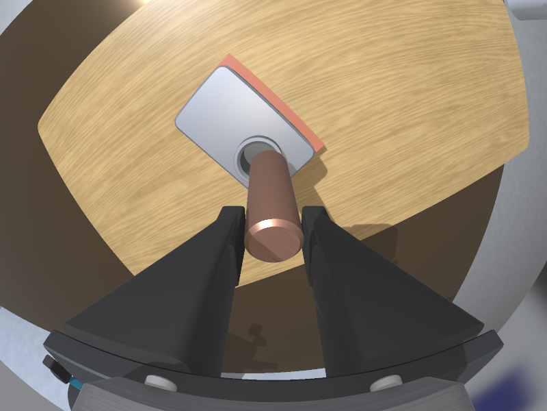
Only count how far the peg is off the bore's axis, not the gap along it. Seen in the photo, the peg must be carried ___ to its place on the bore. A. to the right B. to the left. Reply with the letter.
B

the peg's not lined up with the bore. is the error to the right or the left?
to the right

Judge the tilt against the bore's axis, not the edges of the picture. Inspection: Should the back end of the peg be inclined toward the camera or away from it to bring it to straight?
The back end should be inclined 8° toward the camera.

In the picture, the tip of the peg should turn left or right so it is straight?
right

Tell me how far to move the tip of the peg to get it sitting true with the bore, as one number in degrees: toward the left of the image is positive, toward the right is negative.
-3°

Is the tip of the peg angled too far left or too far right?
Too far left
